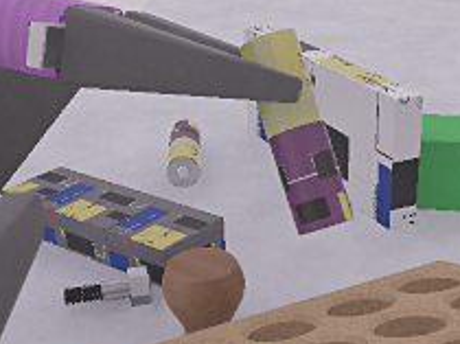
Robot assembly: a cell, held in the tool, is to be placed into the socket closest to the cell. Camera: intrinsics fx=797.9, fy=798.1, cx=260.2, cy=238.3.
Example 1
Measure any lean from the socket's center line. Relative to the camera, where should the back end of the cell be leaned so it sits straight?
Toward the camera
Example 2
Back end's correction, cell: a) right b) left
a
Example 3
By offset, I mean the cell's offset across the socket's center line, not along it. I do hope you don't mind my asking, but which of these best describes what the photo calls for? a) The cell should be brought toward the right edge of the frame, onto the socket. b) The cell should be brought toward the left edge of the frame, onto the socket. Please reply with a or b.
a
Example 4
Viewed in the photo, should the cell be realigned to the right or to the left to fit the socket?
Right
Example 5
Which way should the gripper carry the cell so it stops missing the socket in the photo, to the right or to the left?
It should carry it to the right.
